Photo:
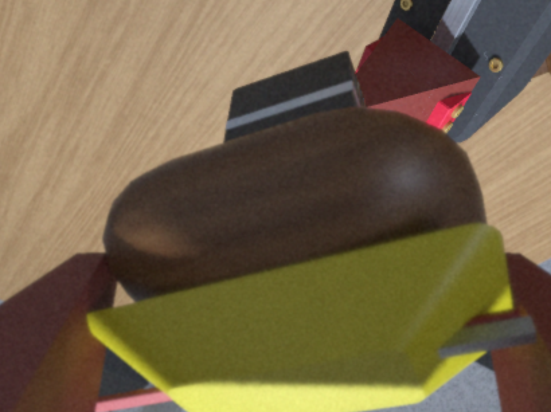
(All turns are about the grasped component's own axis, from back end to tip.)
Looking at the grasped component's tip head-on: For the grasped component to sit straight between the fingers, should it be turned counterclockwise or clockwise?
counterclockwise
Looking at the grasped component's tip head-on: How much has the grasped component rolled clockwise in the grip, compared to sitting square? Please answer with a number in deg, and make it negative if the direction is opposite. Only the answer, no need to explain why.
20.7
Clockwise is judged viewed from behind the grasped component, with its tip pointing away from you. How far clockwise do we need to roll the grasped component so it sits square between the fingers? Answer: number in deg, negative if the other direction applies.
20.7
